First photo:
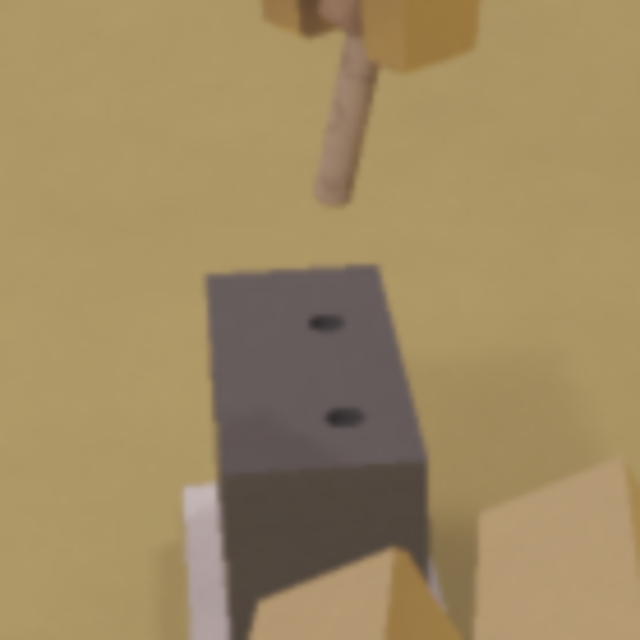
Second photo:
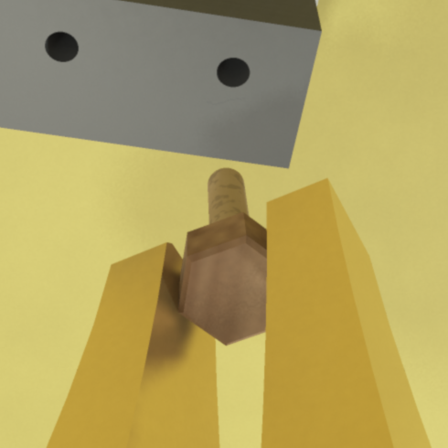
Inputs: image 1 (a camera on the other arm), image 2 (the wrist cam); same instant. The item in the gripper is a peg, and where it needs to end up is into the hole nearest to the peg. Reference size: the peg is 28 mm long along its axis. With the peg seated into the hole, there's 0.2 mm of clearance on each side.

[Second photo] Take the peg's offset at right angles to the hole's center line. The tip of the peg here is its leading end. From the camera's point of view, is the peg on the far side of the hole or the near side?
The far side

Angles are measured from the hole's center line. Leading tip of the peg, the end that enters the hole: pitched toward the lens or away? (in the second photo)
Away

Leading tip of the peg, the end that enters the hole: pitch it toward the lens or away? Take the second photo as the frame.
Toward the lens

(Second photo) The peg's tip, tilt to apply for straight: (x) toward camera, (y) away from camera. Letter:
x

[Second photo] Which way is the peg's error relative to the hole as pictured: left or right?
Left

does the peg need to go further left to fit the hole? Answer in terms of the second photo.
no

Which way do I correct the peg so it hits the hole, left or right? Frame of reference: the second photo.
right

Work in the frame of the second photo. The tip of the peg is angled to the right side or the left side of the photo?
It is angled to the left side.

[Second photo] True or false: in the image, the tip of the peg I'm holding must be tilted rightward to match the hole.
True
